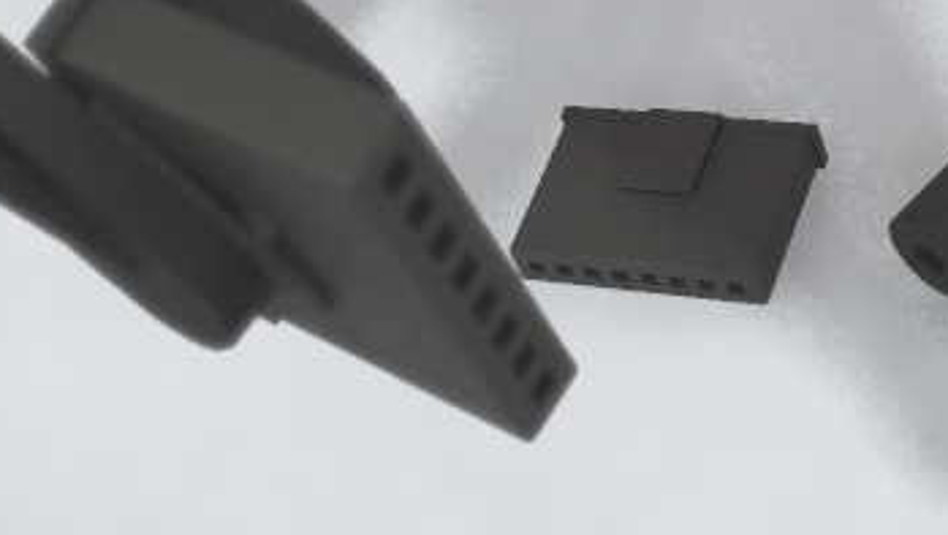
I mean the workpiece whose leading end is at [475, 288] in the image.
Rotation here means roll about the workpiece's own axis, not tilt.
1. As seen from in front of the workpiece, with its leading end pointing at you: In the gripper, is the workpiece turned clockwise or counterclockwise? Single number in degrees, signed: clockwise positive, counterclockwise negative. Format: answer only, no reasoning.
-5.6
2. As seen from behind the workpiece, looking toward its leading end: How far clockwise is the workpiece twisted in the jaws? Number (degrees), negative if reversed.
5.6
